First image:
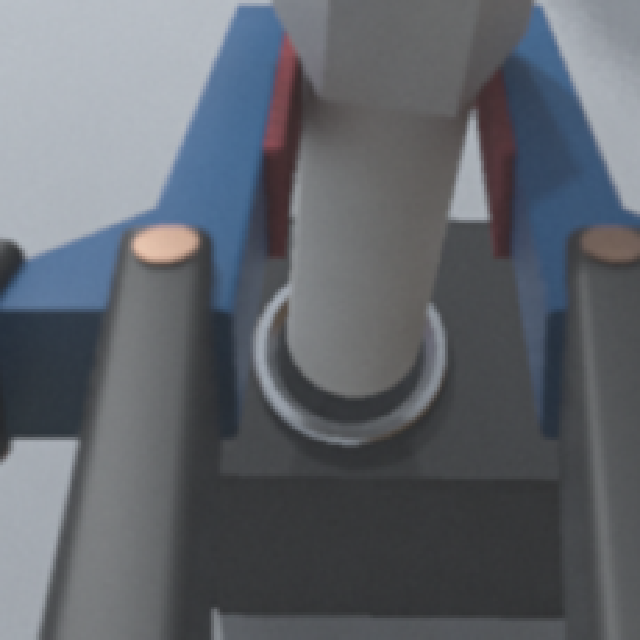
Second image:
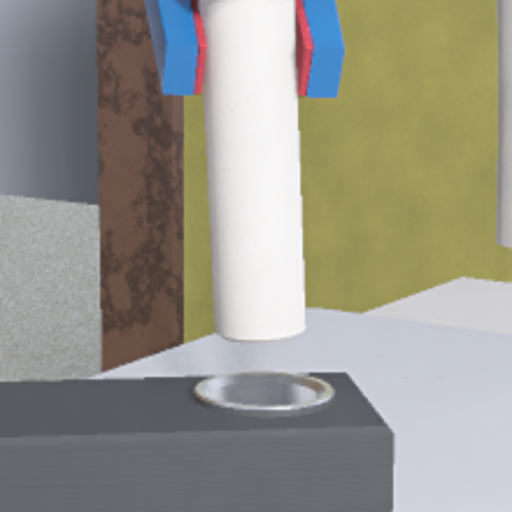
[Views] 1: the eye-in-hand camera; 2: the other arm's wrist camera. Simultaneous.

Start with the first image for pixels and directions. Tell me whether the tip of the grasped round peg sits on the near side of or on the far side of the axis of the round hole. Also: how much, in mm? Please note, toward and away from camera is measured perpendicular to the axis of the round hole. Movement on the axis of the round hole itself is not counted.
near side, 3.5 mm
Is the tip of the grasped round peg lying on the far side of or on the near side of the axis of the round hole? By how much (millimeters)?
near side, 3.5 mm
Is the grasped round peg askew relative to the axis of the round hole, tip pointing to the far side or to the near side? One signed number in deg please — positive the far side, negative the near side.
0
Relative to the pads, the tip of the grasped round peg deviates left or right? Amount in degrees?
left, 5°
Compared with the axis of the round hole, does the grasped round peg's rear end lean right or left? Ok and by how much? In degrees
right, 3°
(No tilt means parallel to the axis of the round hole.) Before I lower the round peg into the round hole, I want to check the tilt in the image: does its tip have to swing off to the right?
Yes
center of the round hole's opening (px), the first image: (351, 346)
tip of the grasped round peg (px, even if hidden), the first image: (353, 335)
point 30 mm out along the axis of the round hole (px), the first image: (354, 241)
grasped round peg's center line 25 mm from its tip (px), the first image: (367, 242)
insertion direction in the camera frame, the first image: [-0.04, 0.66, 0.75]
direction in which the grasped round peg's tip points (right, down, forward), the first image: [-0.08, 0.66, 0.74]
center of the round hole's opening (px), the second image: (264, 388)
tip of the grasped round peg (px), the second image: (260, 333)
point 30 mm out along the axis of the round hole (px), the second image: (265, 242)
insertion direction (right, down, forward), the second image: [0.01, 0.98, 0.22]
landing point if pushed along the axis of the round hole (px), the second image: (260, 384)
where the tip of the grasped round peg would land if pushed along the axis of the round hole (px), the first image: (352, 369)
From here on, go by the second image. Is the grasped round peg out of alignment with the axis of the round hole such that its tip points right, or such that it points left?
right
